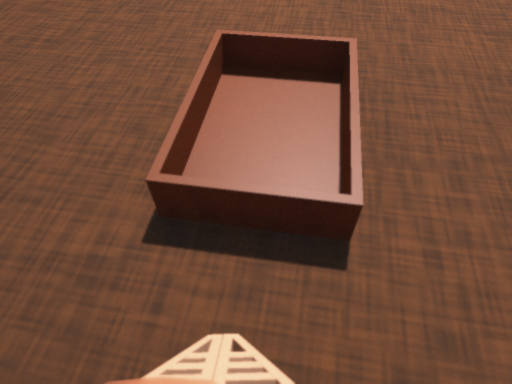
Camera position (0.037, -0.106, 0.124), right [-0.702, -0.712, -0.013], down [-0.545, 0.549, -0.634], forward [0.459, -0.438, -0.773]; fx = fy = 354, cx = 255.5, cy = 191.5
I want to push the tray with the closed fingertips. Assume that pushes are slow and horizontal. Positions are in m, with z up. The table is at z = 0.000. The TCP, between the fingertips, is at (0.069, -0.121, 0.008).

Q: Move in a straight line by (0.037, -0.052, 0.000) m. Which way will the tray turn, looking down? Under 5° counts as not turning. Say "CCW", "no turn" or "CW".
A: no turn
